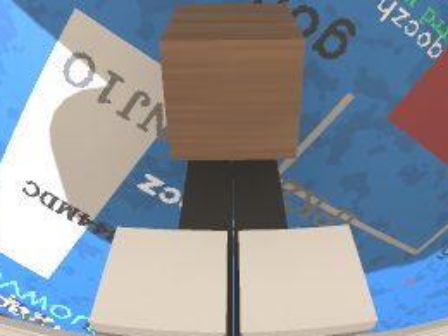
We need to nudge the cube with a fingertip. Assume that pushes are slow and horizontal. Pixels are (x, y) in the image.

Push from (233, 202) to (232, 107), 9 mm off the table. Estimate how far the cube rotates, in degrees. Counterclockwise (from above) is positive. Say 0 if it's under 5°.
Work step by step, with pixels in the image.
In the image, it goes mostly up.
The center of mass is at (232, 76). Projected to the push's height, it's at (232, 69).
The push's line passes through the center of mass.
Pushing up, through the center of mass, slides it with almost no turn.
Answer: 0
